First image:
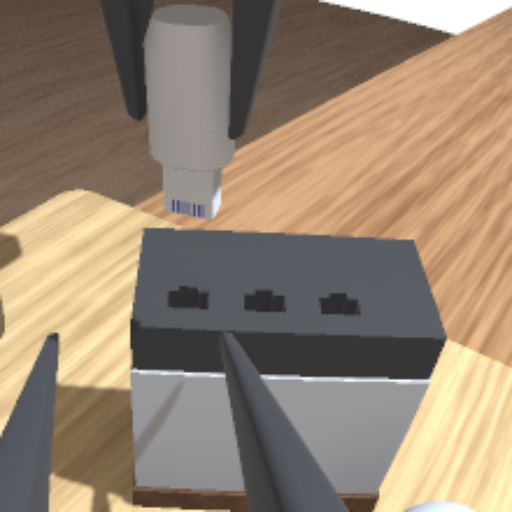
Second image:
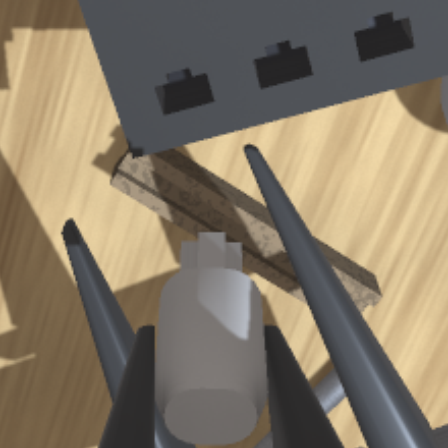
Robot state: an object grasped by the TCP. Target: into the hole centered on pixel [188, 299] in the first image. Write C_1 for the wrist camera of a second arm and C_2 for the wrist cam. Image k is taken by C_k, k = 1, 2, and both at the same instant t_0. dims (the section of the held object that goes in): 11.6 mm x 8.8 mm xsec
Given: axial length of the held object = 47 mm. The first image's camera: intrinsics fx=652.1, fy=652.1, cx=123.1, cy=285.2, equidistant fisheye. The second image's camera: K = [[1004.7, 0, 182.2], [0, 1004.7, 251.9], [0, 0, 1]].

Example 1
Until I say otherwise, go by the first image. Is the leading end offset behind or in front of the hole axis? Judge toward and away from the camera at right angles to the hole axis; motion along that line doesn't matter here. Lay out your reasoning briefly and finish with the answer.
The first image: leading end at (192, 208), hole at (188, 299)
The second image: leading end at (210, 255), hole at (184, 94)
Let g be the gap along the axis, d the offset away from the first image's camera, and s the offset to the right in the first image
s ≈ 0.4 mm
In the first image it looks 21.1 mm out along the axis: 0.73 g + 0.68 d = 21.1
In the second image it looks 31.0 mm out along the axis: 0.36 g - 0.89 d - 0.27 s = 31.0
Solving: g = 44.6 mm, d = -16.9 mm
Answer: in front
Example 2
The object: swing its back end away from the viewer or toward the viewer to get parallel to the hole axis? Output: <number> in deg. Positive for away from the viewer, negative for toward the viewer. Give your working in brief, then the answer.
Leading end at (192, 208)
30 mm back along its center line: (191, 91)
If it were straight, that would be at (195, 89)
The difference has a component of 1.8 px toward the viewer
At about 2.02 px/mm, that's 1.8 / 2.02 = 0.9 mm
Its back end leans asin(0.9 / 30) = 2° that way, so its leading end points away from the viewer
Answer: 2
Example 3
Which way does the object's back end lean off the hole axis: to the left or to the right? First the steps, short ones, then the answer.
Leading end at (192, 208)
30 mm back along its center line: (191, 91)
If it were straight, that would be at (195, 89)
The difference has a component of 4.3 px to the left
At about 4.89 px/mm, that's 4.3 / 4.89 = 0.9 mm
Its back end leans asin(0.9 / 30) = 2° that way, so its leading end points to the right
Answer: left
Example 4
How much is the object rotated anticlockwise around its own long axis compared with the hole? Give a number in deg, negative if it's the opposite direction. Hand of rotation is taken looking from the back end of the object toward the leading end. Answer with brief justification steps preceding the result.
Across its leading end, its midline runs from (169, 203) to (216, 213)
Matched to the hole, that would run from (167, 207) to (218, 208)
So it's rolled about 17° clockwise
Answer: -17
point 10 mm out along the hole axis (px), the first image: (189, 274)
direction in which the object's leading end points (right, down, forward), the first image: [0.07, 0.72, 0.68]
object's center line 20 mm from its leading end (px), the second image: (210, 316)
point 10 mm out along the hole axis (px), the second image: (184, 111)
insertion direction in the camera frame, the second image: [0.00, -0.50, 0.86]
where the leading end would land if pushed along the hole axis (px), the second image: (206, 159)
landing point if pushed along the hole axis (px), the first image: (188, 341)
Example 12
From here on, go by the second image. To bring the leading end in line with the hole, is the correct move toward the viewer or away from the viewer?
toward
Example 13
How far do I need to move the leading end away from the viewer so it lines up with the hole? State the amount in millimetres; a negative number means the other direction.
-16.1
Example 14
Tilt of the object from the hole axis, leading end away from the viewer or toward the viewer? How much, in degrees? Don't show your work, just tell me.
toward, 2 degrees
